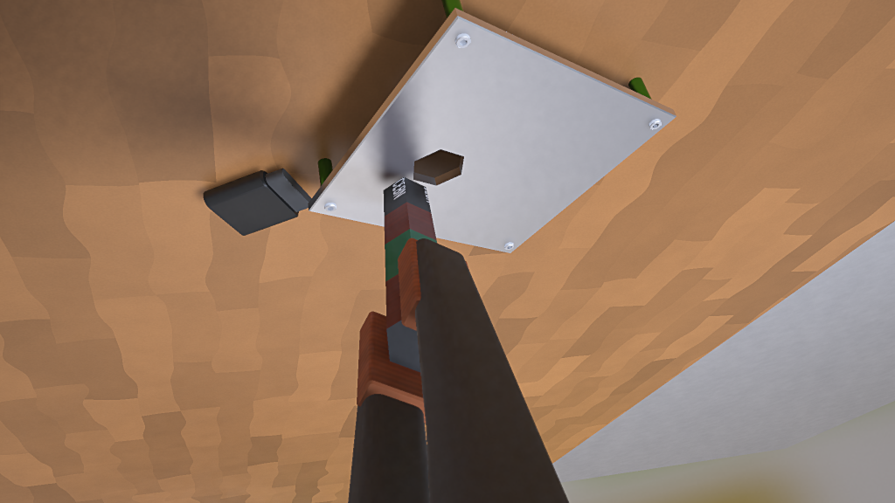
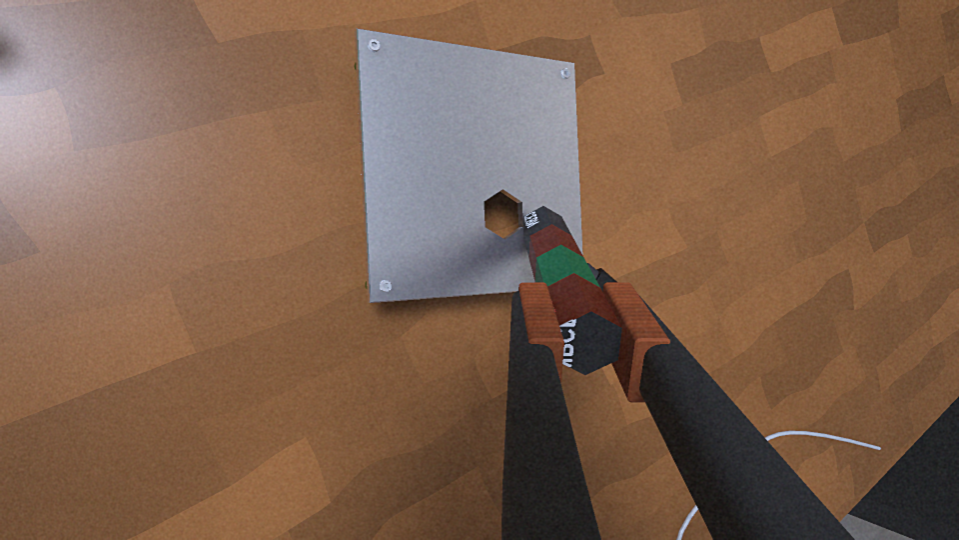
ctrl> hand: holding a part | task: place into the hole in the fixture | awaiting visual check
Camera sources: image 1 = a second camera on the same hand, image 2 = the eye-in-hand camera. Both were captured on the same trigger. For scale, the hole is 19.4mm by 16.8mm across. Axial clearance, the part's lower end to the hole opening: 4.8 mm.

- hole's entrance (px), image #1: x=438, y=168
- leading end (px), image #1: x=405, y=200
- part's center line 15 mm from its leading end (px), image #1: x=407, y=216
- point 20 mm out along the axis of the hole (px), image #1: x=449, y=216
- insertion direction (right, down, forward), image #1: [-0.19, -0.84, 0.50]
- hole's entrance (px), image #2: x=503, y=214
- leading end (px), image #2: x=542, y=226
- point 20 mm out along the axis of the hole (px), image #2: x=531, y=208
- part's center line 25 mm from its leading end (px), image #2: x=550, y=248
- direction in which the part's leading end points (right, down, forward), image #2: [0.00, -0.38, 0.92]
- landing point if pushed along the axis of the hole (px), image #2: x=535, y=227
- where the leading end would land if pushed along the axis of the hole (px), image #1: x=403, y=189
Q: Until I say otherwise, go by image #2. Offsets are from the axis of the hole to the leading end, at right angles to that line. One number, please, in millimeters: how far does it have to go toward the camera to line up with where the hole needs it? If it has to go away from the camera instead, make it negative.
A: +13.1 mm
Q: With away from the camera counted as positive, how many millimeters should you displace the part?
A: -13.1 mm
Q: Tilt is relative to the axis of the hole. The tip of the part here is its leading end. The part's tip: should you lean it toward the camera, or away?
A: toward
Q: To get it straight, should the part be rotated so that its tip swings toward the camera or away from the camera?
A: Toward the camera
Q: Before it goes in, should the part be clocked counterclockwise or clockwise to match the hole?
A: clockwise
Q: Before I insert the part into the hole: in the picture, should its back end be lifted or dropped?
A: Lifted
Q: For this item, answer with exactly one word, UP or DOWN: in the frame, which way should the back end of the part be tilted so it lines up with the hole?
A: UP
